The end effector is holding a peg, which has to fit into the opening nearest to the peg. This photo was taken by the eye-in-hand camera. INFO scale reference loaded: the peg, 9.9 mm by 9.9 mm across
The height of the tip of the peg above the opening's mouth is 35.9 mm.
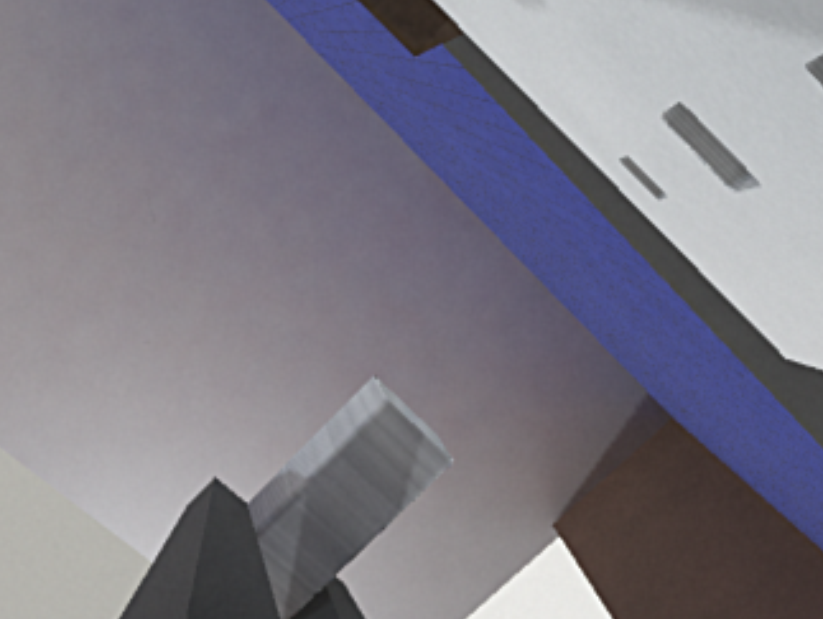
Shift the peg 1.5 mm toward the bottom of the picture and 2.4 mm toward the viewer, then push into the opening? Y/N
No. Tilt the peg's rear end 3.5 deg away from the viewer, pivoting on its tip. Roll it 15.0 deg anticlockwise, as seen from its rear end. Then make that move, and slide it straight in.
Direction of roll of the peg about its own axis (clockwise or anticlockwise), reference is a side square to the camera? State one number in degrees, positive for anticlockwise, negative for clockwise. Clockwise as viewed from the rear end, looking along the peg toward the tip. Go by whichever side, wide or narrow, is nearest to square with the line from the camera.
-19.4
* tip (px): (413, 417)
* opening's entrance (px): (708, 149)
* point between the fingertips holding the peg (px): (266, 540)
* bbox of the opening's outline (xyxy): [658, 100, 763, 193]
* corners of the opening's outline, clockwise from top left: (658, 116), (680, 100), (763, 186), (733, 193)
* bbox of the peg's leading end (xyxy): [372, 373, 456, 464]
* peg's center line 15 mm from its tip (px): (310, 518)
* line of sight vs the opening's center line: 78.1 deg
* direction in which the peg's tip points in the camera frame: [0.69, -0.69, -0.23]
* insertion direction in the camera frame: [0.68, -0.68, -0.29]
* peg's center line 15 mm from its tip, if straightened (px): (312, 516)
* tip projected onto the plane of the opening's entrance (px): (692, 142)
